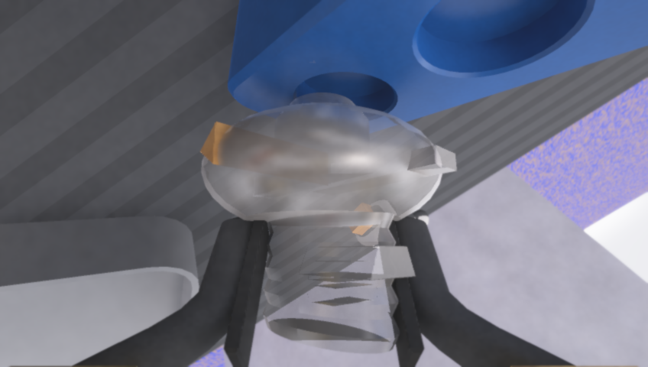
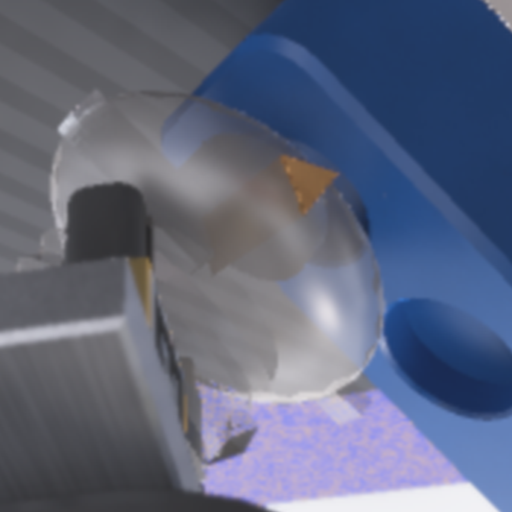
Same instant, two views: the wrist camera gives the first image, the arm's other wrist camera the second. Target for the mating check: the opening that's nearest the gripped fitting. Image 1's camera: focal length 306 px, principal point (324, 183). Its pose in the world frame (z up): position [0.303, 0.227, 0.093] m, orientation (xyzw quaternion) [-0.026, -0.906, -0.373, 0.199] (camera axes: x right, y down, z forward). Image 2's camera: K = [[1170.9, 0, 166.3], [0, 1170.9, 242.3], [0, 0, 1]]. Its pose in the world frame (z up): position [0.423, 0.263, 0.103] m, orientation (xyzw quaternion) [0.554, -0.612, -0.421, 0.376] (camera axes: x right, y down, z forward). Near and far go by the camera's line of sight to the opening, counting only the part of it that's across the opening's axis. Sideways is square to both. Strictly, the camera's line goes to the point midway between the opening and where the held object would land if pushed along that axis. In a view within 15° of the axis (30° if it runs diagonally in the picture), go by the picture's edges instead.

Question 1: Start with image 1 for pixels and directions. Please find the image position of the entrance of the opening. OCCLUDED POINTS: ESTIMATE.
(344, 101)
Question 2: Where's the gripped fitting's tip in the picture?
(322, 109)
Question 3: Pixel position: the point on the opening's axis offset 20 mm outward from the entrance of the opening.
(340, 188)
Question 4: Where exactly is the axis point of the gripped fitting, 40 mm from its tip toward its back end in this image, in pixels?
(321, 291)
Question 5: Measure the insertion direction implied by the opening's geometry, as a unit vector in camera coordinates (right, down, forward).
[0.06, -0.97, 0.22]
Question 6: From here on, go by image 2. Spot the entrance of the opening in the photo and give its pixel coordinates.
(297, 203)
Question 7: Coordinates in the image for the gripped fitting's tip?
(277, 175)
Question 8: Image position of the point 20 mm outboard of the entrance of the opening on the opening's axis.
(216, 294)
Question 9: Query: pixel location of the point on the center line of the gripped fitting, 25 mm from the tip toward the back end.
(172, 298)
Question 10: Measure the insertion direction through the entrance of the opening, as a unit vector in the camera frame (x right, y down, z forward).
[0.59, -0.62, 0.52]
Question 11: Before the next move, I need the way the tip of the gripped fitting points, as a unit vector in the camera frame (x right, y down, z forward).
[0.58, -0.66, 0.48]
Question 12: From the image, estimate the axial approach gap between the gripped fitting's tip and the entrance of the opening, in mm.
1 mm
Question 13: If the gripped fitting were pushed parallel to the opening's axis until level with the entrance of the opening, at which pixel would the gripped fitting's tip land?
(281, 171)
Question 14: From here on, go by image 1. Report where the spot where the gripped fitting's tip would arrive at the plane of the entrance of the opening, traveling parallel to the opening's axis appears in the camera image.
(322, 105)
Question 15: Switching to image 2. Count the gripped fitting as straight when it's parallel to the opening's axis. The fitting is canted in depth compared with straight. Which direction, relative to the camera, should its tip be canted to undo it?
Away from the camera
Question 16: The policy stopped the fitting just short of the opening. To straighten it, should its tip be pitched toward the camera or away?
Its tip should be pitched away from the camera.
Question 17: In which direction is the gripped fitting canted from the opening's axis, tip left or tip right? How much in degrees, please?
left, 2°
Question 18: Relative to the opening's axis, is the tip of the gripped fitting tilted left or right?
left
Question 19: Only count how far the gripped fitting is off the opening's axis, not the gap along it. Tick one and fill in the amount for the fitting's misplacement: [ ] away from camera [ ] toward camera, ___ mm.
Toward camera, 3 mm
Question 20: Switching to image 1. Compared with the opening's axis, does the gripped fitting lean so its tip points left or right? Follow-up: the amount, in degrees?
left, 3°
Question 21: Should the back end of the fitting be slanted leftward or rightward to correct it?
It should be slanted leftward.
